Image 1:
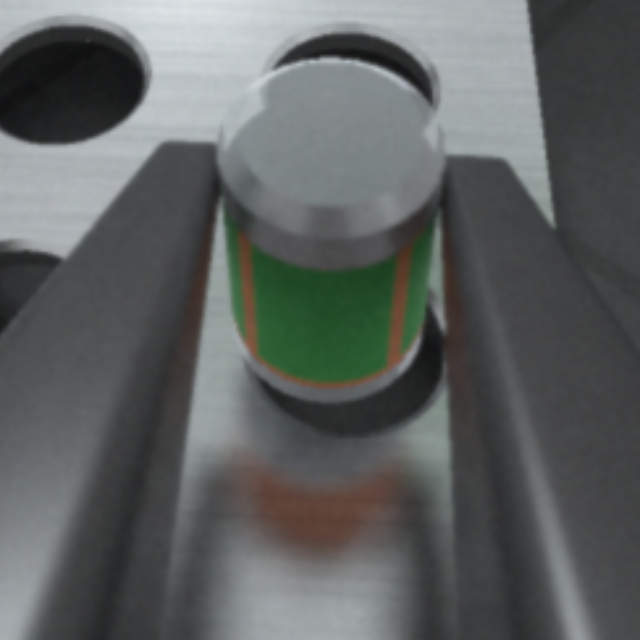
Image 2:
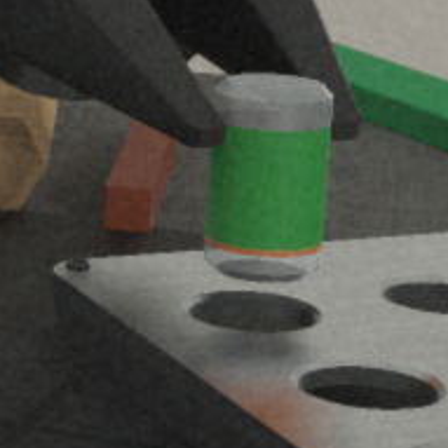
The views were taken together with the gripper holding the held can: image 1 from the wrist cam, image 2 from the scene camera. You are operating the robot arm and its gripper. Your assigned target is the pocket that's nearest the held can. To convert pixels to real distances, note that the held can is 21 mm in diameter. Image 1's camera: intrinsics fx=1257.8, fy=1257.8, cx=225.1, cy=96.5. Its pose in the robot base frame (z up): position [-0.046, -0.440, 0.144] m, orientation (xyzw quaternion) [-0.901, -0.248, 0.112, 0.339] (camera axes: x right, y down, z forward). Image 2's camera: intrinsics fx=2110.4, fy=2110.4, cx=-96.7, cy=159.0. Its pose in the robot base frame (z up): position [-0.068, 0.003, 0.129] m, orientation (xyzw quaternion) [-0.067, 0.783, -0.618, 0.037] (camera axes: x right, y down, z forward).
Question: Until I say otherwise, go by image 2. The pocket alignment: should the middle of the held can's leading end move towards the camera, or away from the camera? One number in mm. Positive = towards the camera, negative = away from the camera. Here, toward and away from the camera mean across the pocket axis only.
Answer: 3.2
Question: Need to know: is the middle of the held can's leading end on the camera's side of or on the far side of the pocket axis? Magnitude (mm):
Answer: far side, 3.2 mm
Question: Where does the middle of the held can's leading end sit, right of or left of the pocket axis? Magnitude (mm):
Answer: right, 1.1 mm
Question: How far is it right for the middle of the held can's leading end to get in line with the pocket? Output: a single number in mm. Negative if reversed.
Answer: -1.1
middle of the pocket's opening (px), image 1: (347, 339)
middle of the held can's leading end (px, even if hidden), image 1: (327, 324)
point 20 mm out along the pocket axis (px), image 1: (354, 240)
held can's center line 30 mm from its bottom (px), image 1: (330, 163)
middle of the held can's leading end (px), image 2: (261, 270)
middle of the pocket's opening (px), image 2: (252, 310)
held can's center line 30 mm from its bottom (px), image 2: (272, 109)
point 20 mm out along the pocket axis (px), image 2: (259, 204)
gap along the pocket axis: 6.7 mm
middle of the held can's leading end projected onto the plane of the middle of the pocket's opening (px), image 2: (258, 306)
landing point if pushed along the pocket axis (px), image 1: (325, 355)
